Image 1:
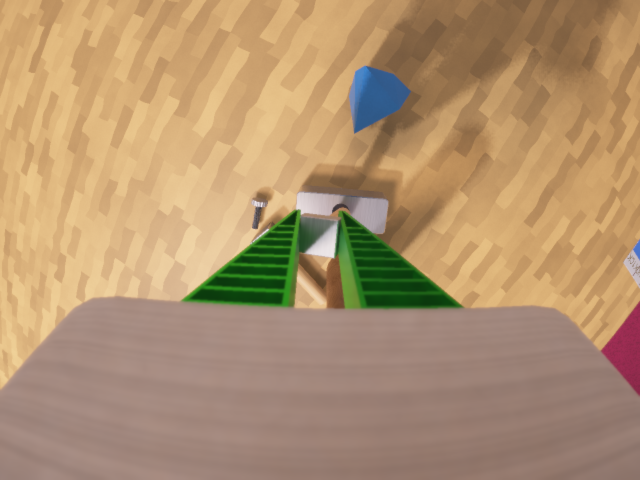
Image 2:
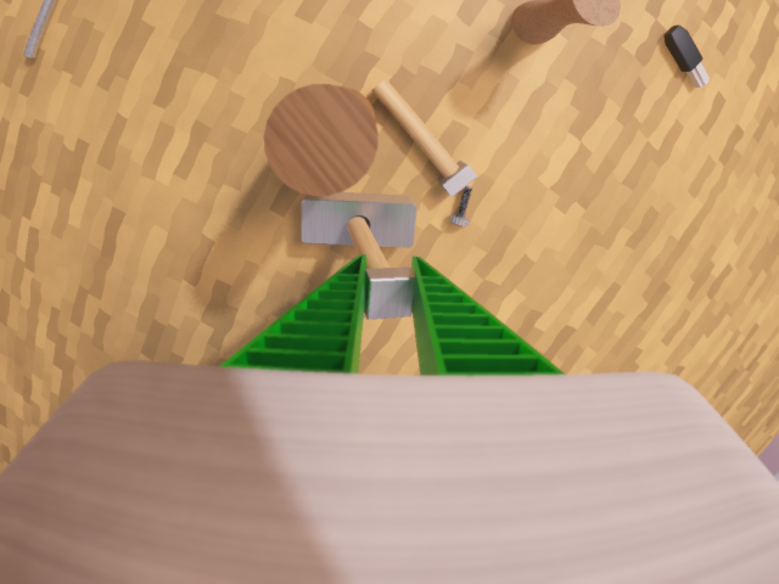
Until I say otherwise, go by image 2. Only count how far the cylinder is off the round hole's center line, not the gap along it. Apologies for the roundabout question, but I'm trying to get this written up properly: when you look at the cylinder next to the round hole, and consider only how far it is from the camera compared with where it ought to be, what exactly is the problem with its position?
It's too close to the camera

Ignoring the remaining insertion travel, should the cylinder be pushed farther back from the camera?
Yes.

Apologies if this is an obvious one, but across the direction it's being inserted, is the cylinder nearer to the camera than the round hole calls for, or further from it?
nearer

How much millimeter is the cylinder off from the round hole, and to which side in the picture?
1.5 mm to the left

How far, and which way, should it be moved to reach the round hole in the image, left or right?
1.5 mm right

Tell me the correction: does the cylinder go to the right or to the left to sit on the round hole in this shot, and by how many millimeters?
To the right, 1.5 millimeters

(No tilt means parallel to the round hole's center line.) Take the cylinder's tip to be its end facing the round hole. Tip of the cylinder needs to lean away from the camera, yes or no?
Yes

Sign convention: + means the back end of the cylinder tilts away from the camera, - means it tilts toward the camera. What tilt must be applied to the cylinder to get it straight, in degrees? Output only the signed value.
-7.5

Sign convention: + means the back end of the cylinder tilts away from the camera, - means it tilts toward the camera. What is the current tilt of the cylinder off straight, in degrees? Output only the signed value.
+7.5

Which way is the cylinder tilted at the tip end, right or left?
Left
